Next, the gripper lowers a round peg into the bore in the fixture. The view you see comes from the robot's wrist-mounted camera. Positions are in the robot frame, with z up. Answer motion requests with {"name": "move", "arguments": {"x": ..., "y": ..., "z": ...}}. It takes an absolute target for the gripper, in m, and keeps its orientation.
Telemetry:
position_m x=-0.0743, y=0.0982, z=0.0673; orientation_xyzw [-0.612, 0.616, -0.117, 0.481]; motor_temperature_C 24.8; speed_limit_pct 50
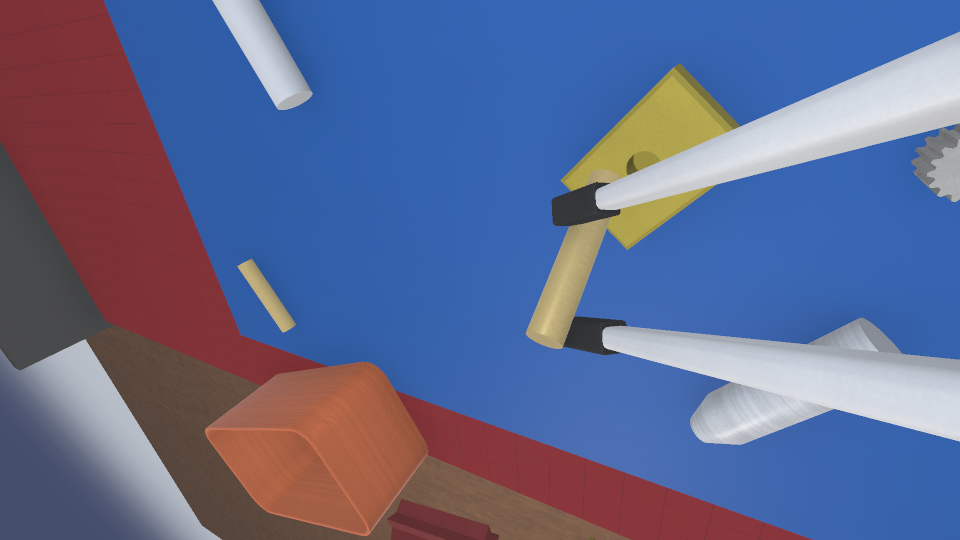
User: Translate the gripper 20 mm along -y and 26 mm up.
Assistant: {"name": "move", "arguments": {"x": -0.0743, "y": 0.0782, "z": 0.0933}}
